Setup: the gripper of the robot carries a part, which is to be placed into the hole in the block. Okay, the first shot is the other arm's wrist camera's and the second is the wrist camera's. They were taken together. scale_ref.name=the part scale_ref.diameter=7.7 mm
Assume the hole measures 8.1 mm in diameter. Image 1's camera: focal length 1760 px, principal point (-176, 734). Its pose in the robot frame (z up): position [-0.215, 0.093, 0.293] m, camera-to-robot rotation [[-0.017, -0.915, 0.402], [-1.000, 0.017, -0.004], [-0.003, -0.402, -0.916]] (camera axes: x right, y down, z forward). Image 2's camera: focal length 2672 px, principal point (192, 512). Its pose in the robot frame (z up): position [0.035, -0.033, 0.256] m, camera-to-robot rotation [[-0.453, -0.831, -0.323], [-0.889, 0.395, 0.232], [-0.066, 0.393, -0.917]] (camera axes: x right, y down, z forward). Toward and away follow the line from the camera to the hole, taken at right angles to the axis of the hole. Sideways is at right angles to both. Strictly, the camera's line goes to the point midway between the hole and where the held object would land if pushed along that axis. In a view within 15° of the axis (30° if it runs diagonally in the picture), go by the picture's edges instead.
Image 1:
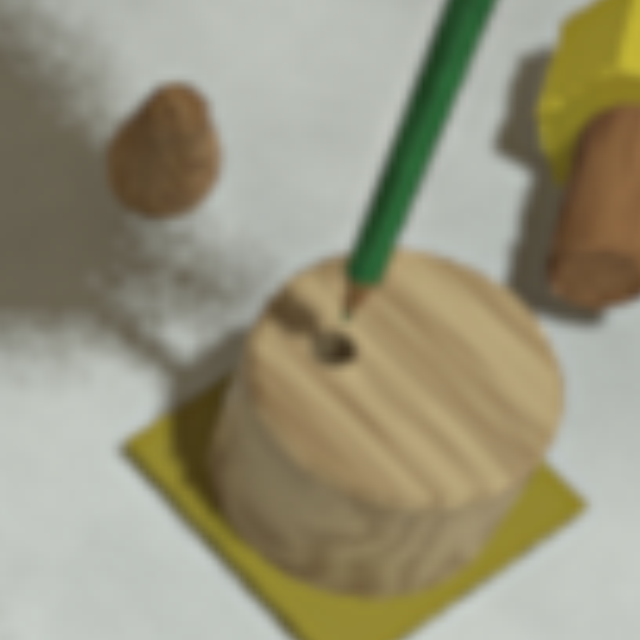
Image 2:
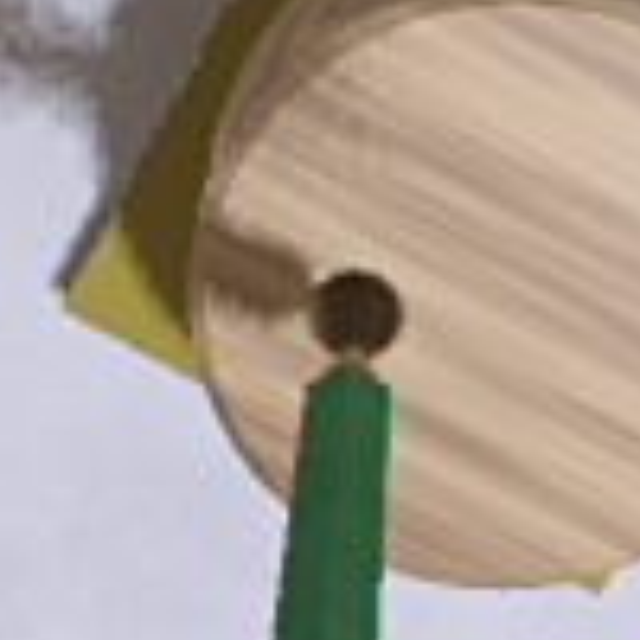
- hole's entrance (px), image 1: (333, 347)
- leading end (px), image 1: (344, 321)
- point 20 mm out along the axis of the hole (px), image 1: (365, 273)
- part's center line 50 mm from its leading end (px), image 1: (428, 109)
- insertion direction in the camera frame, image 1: [0.00, 0.40, 0.92]
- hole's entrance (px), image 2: (354, 316)
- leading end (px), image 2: (353, 345)
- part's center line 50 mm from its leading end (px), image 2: (329, 612)
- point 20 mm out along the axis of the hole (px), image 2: (351, 399)
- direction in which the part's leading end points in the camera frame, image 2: [0.09, -0.41, 0.91]
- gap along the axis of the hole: 7 mm
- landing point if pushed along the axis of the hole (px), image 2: (354, 316)
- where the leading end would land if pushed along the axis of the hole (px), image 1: (333, 347)
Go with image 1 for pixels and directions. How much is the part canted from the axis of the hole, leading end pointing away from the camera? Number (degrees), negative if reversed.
1
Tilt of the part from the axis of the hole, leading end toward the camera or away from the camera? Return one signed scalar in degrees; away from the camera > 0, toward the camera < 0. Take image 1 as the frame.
1
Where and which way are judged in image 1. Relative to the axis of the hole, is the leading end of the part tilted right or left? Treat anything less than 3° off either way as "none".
none
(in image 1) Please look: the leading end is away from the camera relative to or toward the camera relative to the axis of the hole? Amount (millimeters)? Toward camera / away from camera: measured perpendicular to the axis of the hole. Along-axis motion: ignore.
0 mm
